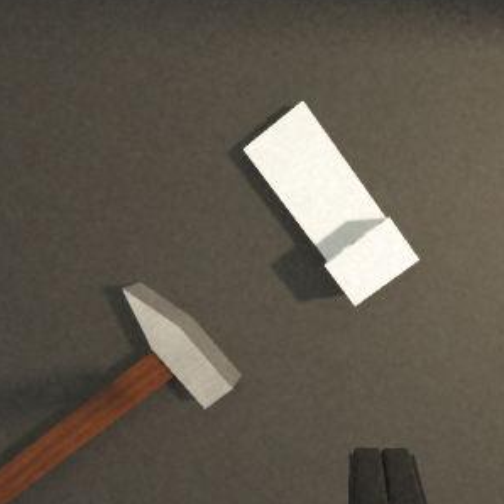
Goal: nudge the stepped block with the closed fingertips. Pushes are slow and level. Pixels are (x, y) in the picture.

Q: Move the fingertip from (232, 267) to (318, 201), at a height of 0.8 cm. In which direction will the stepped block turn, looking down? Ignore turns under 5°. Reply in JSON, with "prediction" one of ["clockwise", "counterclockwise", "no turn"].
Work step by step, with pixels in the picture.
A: In the picture, it goes mostly right.
The center of mass is at (342, 221).
The push's line passes above the center of mass.
Pushing right, above the center of mass, turns it clockwise.
Answer: {"prediction": "clockwise"}
